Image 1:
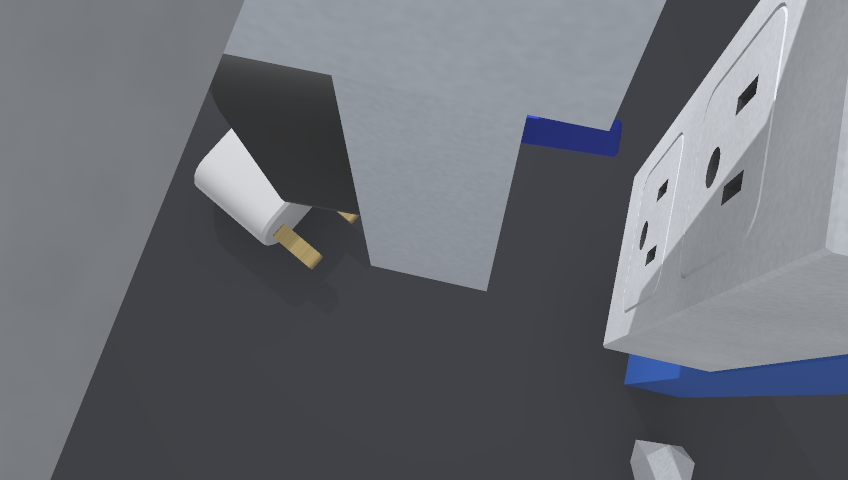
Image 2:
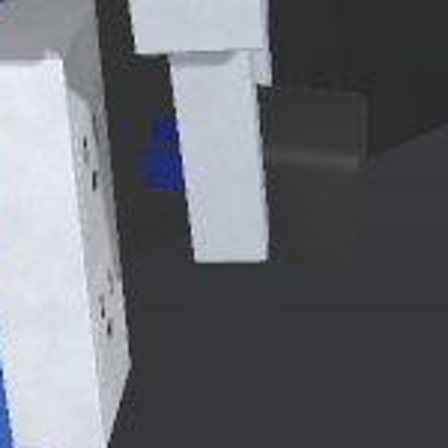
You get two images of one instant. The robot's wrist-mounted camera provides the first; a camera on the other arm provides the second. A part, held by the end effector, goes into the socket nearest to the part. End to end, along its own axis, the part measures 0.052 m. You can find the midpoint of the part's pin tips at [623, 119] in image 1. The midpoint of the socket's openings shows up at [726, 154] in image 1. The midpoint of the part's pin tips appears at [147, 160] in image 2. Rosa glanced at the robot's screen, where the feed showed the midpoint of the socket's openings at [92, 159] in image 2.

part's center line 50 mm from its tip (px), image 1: [289, 72]
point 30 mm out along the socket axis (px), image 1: [506, 111]
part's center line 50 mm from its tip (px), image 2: [351, 180]
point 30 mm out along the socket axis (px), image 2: [212, 158]
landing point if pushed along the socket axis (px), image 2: [91, 161]
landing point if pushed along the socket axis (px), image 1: [729, 139]
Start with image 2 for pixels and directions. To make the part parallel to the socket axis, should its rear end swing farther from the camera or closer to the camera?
closer
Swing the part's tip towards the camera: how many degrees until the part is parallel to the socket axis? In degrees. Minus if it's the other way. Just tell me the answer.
-3
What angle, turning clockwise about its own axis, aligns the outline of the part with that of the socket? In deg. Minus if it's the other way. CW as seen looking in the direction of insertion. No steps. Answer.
10
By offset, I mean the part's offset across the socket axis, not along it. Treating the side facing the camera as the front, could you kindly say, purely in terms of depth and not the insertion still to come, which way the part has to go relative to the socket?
Toward the back
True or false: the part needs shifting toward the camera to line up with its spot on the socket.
False
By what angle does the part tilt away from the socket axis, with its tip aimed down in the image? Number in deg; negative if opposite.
-7
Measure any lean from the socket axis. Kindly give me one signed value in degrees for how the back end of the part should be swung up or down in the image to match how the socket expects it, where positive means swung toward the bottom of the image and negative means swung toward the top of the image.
-7°
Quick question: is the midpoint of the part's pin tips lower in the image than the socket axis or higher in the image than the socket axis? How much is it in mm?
0 mm
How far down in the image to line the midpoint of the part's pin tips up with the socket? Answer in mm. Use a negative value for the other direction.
0
